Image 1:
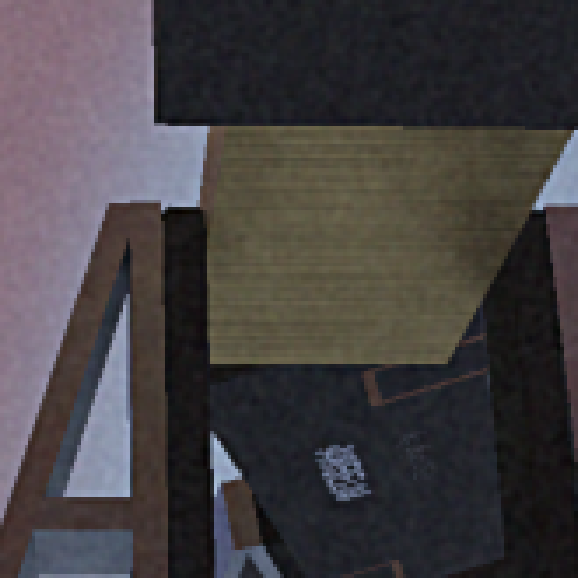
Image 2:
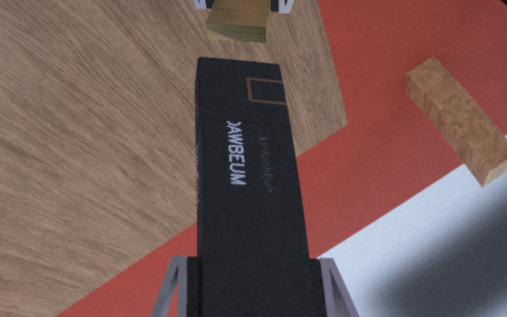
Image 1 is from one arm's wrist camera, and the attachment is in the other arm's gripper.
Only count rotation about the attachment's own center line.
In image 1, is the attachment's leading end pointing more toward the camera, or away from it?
Toward
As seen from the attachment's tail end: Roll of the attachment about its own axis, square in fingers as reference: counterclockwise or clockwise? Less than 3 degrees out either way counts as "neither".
Clockwise
